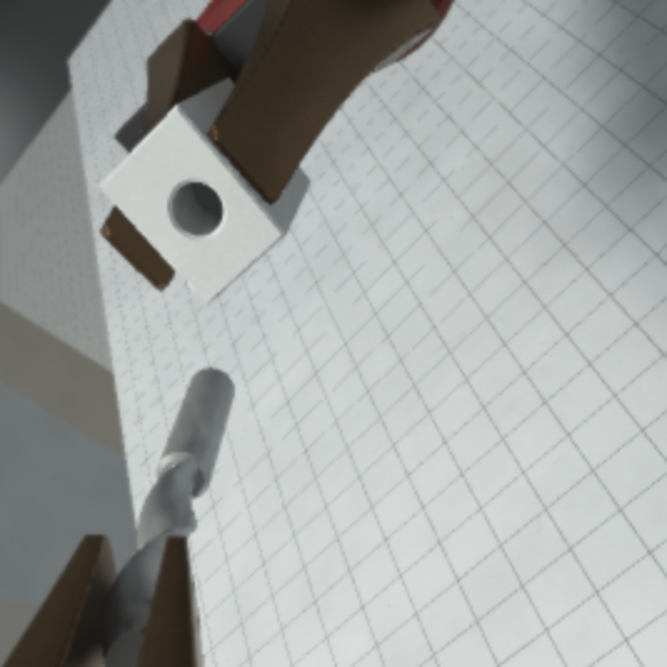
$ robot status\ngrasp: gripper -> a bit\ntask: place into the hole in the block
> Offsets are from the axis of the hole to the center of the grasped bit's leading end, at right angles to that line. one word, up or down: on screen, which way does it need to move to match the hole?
up

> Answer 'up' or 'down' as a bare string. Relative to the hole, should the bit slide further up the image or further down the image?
up

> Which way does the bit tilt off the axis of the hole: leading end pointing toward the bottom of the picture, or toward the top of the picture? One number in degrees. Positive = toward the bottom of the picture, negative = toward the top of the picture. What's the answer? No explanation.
-3

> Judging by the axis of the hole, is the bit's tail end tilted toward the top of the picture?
no

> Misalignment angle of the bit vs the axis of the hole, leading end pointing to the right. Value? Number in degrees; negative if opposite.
-2

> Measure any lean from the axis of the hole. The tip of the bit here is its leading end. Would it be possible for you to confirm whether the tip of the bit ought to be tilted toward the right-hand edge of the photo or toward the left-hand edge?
It ought to be tilted toward the right-hand edge.

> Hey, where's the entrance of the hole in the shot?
(197, 210)

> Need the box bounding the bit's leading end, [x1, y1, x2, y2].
[194, 370, 230, 404]

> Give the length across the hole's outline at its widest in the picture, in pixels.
56 px

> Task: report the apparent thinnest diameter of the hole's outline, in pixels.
50 px

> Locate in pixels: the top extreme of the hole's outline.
(195, 182)

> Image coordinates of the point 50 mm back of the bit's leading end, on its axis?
(160, 547)

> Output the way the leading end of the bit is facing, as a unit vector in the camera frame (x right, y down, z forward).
[0.02, -0.57, 0.82]

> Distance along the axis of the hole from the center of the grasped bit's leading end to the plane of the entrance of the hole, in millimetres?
3.7 mm

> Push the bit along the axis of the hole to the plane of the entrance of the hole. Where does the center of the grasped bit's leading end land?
(216, 379)

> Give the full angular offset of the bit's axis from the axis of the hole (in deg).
3°
